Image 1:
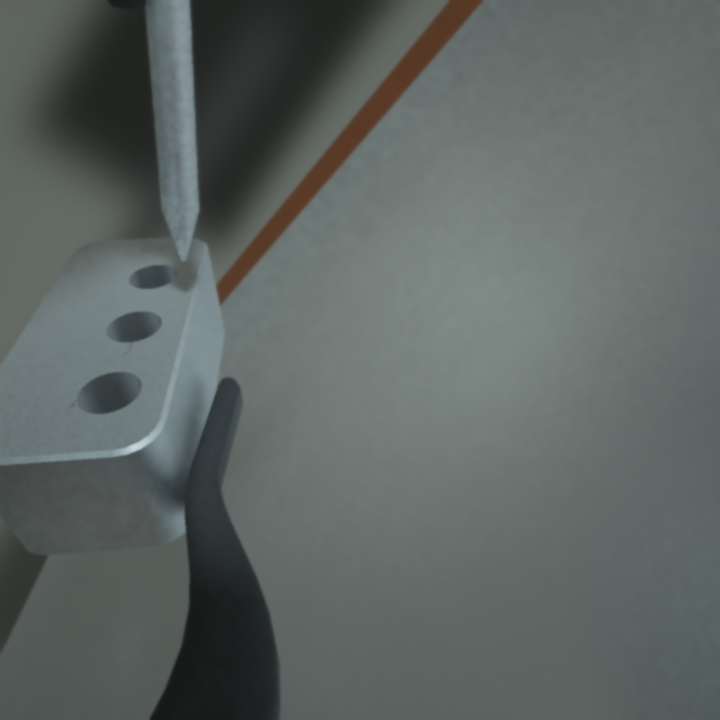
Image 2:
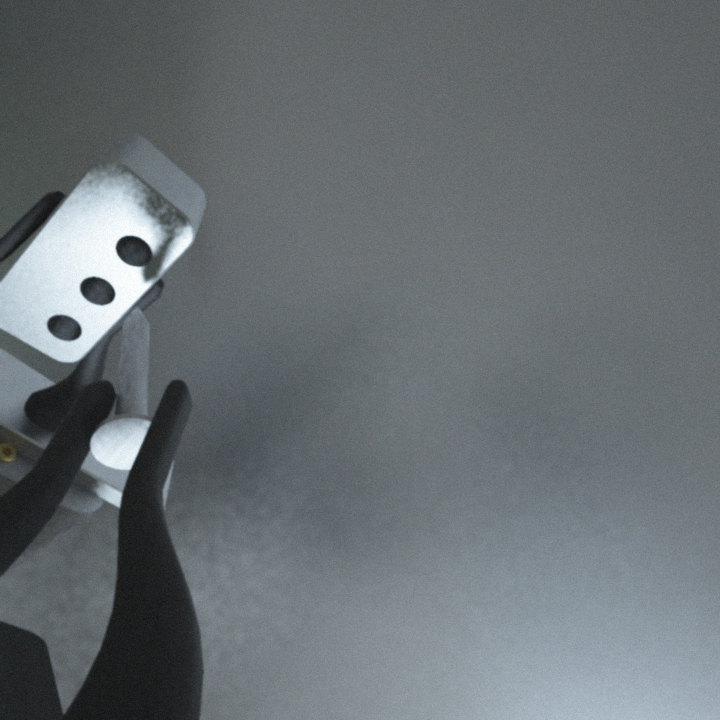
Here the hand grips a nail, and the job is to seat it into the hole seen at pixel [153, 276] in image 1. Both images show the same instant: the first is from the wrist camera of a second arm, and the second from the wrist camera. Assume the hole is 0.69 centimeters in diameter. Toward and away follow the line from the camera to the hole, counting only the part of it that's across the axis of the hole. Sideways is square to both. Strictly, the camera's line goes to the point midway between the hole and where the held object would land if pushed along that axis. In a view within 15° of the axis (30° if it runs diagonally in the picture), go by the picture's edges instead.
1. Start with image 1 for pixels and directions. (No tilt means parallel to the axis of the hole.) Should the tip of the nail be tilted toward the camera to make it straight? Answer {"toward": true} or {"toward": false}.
{"toward": false}
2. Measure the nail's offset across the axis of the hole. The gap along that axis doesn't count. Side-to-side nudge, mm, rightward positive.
-4.6 mm
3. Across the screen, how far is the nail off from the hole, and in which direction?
4.6 mm to the right
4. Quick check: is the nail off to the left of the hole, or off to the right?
It's off to the right.
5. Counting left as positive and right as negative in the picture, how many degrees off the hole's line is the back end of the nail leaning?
-9.4°
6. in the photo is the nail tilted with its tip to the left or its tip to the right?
left
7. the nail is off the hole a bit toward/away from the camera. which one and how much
toward, 8.2 mm
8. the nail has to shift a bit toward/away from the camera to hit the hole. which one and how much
away, 8.2 mm
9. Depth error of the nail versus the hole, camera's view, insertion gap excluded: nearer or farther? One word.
nearer
